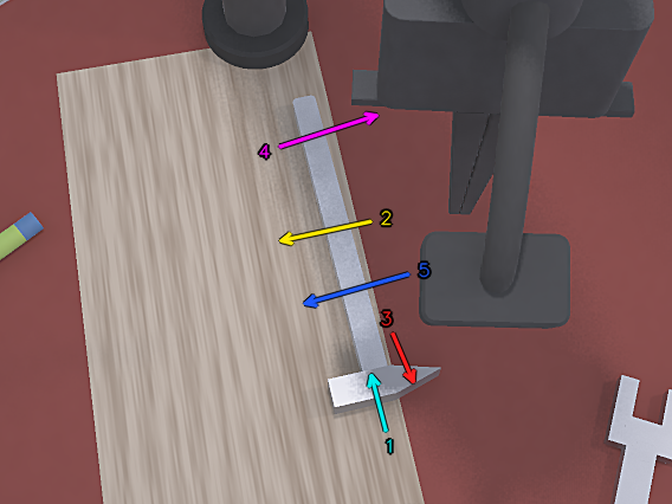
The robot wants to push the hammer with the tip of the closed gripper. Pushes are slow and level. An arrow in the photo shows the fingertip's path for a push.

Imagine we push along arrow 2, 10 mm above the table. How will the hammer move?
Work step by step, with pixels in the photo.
The push goes from (370, 221) to (281, 240).
In the photo, it goes mostly left.
The center of mass is at (368, 359).
The push's line passes above the center of mass.
Pushing left, above the center of mass, turns it counterclockwise.
Answer: It slides, and turns counterclockwise by about 25° (seen from above).
